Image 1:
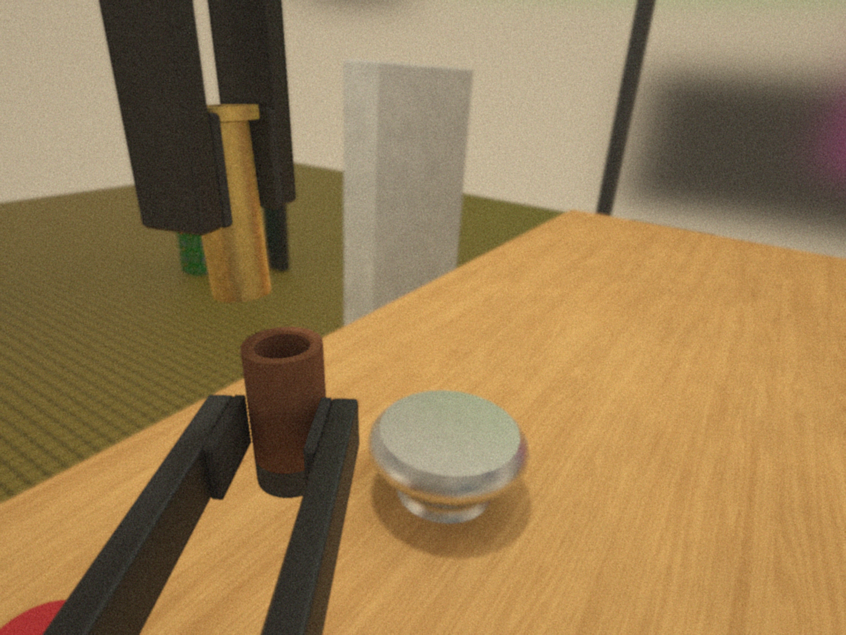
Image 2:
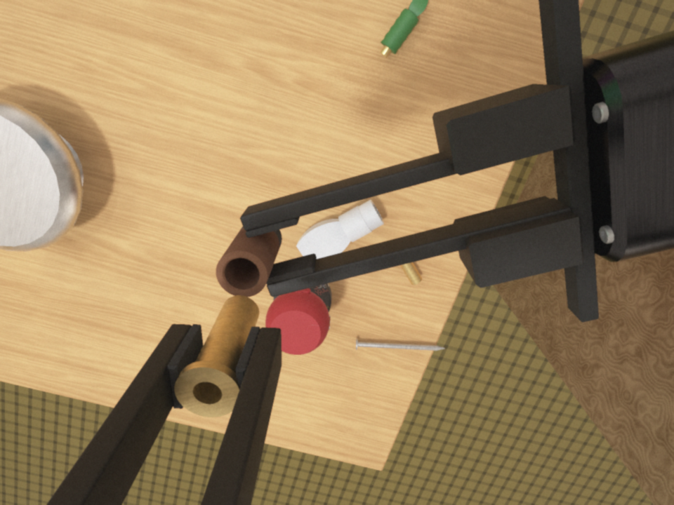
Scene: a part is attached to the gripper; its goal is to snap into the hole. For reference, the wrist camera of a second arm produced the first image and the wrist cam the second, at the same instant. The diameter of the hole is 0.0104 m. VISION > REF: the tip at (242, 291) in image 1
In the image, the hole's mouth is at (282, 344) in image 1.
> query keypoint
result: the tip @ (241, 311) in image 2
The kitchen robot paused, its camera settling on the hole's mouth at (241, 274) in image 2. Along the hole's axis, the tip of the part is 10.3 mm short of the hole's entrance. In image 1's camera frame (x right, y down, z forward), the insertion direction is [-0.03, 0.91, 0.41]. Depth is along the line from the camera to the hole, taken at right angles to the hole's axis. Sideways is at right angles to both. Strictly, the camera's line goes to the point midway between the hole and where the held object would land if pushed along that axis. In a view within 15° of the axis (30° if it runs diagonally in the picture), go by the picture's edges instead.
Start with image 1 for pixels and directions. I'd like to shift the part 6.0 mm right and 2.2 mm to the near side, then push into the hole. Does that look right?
Yes. It's already straight, so go ahead.
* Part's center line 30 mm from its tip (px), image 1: (214, 114)
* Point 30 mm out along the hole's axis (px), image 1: (267, 182)
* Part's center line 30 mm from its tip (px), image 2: (209, 388)
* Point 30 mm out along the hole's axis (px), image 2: (211, 332)
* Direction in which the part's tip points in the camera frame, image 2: [0.02, -0.42, 0.91]
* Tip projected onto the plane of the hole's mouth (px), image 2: (248, 293)
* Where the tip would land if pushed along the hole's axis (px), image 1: (248, 342)

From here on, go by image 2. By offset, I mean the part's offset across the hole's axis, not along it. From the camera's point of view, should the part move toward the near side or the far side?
Toward the near side.

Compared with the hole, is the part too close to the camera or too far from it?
Too far
